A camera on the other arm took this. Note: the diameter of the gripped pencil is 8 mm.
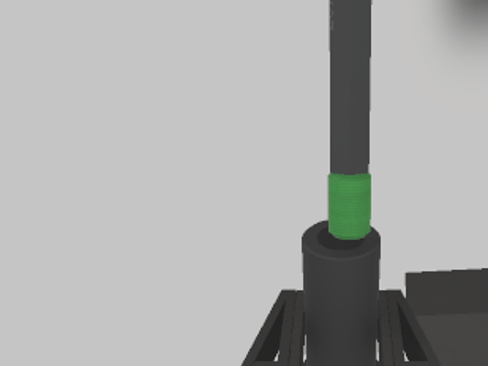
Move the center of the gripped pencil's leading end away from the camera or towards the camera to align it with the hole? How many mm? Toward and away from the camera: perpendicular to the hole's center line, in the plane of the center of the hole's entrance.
away, 3 mm
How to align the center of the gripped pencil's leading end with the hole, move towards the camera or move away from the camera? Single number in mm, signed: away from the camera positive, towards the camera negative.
3
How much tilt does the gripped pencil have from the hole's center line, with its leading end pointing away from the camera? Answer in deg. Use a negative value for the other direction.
-12
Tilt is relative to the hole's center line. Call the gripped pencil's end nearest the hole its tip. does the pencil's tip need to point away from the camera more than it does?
yes
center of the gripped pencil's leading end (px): [349, 234]
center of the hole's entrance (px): [341, 237]
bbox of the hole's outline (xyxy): [316, 224, 365, 250]
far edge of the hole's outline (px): [341, 224]
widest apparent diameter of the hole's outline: 49 px
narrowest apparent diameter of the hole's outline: 26 px
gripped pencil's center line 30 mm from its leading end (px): [350, 71]
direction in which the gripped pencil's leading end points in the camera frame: [0.00, 0.94, 0.35]
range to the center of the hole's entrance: 12.8 cm
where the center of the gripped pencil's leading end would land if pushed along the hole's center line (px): [349, 245]
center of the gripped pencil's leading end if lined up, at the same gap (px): [341, 226]
